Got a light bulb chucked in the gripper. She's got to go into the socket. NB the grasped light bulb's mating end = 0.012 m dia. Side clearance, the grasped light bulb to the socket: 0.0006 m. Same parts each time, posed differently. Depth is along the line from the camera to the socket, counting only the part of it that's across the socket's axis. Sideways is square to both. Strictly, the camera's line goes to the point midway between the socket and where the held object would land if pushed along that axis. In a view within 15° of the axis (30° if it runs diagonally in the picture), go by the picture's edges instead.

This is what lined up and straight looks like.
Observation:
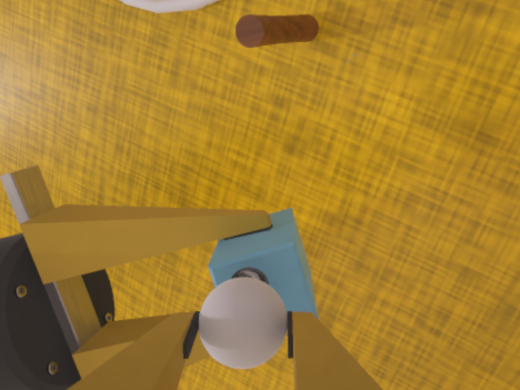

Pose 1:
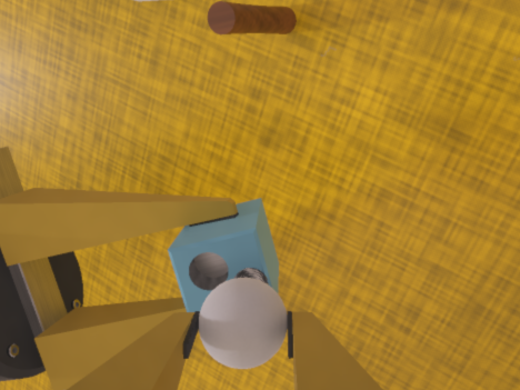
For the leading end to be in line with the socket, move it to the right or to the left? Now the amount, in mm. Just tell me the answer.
Left, 14 mm
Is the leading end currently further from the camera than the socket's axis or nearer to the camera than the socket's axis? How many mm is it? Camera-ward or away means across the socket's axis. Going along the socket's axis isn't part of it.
0 mm
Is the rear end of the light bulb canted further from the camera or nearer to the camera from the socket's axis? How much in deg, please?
Further, 3°
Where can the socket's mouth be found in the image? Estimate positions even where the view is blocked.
(208, 271)
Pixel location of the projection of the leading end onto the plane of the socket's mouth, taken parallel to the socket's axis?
(251, 283)
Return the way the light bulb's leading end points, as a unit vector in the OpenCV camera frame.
[0.01, -0.23, 0.97]
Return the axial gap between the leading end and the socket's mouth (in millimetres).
0 mm

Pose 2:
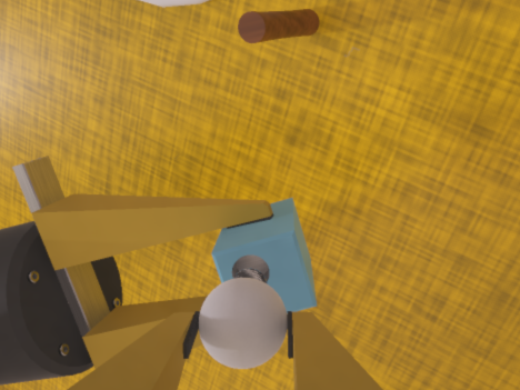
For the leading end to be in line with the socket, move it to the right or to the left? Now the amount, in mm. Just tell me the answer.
0 mm
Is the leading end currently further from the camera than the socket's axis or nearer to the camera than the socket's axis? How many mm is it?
0 mm
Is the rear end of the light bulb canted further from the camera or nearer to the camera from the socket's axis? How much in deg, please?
0°
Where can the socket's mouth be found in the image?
(250, 272)
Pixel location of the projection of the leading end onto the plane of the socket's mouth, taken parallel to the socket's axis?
(251, 273)
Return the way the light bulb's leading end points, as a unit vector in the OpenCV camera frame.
[0.00, -0.21, 0.98]
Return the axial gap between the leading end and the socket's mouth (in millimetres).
9 mm

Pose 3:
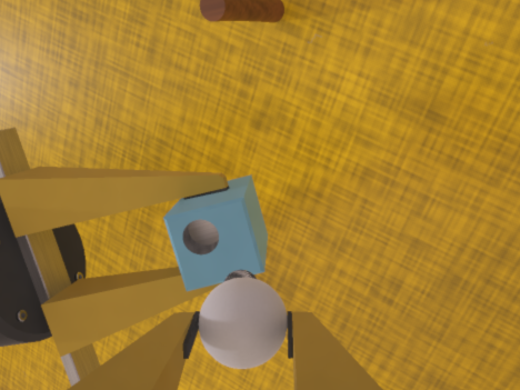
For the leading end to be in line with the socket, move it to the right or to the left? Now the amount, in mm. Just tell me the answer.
Left, 19 mm
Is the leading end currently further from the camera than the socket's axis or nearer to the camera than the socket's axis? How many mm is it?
Further, 5 mm
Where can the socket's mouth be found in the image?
(200, 237)
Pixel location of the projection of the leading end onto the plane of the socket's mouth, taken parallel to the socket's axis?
(244, 266)
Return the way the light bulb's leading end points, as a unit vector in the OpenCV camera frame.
[-0.12, -0.20, 0.97]
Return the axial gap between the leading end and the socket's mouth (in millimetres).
19 mm

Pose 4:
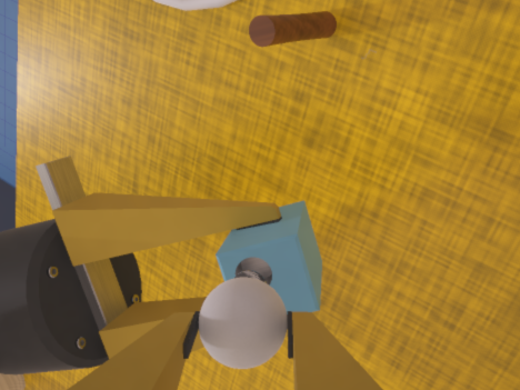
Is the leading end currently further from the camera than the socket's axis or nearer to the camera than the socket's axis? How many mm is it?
0 mm
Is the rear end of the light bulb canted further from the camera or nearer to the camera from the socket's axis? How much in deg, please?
Nearer, 3°
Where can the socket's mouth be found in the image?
(253, 274)
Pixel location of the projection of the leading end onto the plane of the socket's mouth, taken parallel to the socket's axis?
(253, 274)
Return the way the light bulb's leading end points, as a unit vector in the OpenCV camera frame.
[-0.01, -0.19, 0.98]
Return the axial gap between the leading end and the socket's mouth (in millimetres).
11 mm

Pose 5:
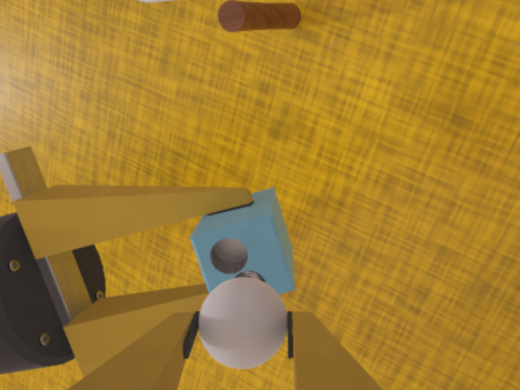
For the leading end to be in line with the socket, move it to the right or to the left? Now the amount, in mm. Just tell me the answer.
Left, 9 mm
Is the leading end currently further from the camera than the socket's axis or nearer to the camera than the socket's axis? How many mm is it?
Further, 5 mm
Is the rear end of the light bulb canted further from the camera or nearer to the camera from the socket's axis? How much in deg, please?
0°
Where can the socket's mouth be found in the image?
(229, 256)
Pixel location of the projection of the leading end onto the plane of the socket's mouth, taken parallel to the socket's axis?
(251, 274)
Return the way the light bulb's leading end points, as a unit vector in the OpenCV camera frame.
[-0.01, -0.18, 0.98]
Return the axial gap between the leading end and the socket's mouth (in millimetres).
11 mm

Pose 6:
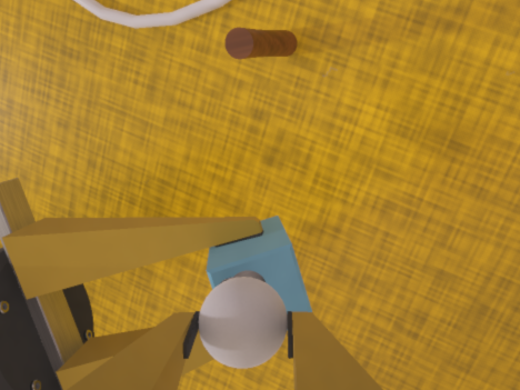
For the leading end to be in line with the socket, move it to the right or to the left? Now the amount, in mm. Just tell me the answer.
Right, 5 mm
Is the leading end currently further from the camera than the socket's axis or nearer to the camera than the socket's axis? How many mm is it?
0 mm
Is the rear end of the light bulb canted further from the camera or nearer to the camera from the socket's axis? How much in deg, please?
Nearer, 2°
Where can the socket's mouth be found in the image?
(247, 289)
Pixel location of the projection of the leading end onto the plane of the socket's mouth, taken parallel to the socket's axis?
(232, 290)
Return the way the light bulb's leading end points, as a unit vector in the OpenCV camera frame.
[-0.22, -0.09, 0.97]
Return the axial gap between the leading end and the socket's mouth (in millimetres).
3 mm

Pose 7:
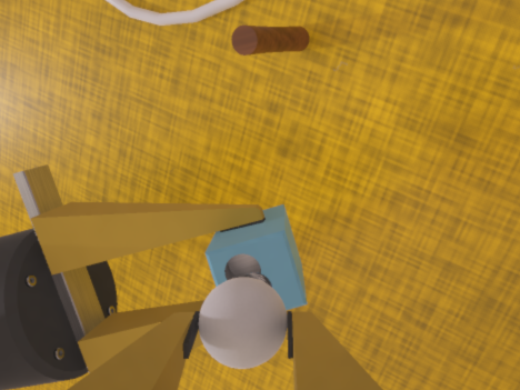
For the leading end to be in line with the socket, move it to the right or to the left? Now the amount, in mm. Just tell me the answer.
Left, 5 mm
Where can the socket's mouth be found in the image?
(242, 271)
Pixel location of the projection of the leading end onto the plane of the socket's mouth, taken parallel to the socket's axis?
(257, 273)
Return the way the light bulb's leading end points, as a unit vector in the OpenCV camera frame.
[0.06, -0.15, 0.99]
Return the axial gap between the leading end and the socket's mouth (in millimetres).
16 mm
